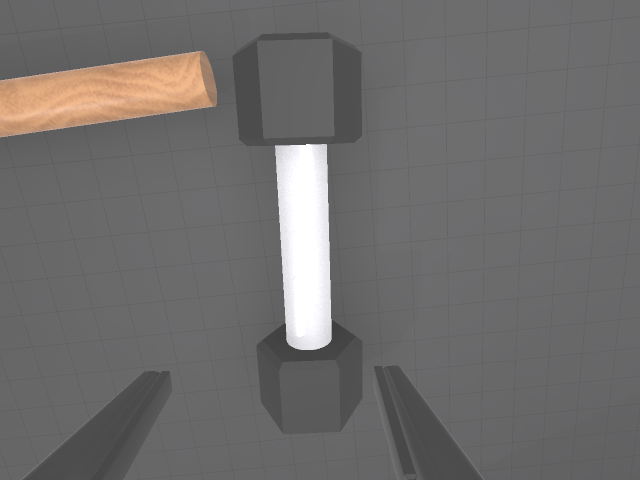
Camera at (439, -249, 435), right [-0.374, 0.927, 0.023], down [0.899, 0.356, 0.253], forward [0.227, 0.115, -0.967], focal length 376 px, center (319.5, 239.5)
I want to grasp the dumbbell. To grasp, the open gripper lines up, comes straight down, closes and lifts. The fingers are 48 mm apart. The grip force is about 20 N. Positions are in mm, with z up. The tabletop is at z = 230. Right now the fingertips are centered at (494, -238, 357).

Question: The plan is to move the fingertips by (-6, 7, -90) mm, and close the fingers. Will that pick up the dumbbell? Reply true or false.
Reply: false

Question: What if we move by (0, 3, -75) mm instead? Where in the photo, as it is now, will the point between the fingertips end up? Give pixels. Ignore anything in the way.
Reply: (297, 275)

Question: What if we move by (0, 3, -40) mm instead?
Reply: (292, 310)

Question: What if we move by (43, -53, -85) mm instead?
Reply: (152, 307)

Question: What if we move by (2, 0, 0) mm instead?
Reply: (270, 384)

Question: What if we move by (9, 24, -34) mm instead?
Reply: (339, 360)

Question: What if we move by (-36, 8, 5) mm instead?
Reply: (366, 261)

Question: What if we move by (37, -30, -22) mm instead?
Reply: (146, 399)
